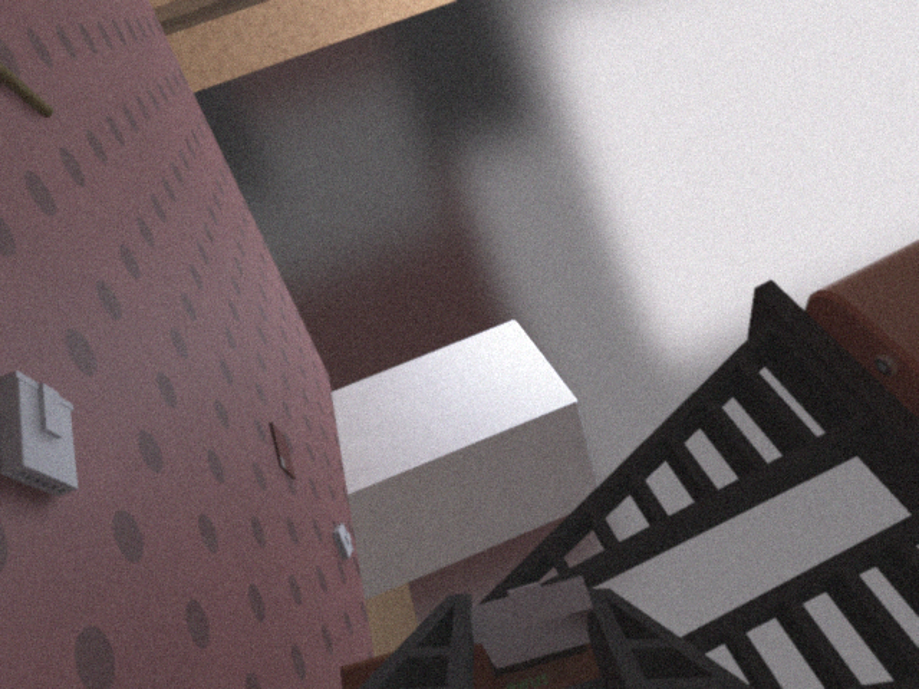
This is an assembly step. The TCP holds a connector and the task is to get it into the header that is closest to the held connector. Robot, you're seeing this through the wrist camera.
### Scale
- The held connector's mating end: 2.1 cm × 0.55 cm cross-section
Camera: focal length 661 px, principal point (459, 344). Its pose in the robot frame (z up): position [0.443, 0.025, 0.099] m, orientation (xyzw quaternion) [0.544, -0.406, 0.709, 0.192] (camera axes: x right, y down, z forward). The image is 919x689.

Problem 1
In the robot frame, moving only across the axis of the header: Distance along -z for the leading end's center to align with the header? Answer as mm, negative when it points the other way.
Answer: 1
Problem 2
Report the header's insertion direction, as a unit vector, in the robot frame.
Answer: [0.00, -1.00, -0.01]
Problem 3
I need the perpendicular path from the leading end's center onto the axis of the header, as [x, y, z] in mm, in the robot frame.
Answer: [-0.6, 0.0, -1.2]
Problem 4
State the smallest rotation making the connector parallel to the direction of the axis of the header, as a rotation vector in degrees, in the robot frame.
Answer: [0, 0, 0]
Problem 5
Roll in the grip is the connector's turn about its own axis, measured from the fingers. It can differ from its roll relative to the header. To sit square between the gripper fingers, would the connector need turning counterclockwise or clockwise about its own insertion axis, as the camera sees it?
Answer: Clockwise
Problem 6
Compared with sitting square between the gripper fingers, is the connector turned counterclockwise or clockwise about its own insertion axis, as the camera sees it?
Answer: Counterclockwise
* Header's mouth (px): (536, 650)
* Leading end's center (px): (539, 642)
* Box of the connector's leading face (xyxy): [489, 616, 590, 669]
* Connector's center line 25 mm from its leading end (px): (529, 609)
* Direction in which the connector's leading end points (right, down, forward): [0.17, 0.60, 0.78]
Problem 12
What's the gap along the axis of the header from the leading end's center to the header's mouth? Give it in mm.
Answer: Can't tell exactly from nearly end-on: roughly 0 to 7 mm. A side view would help.
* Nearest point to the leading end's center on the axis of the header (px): (535, 647)
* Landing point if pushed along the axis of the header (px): (540, 645)
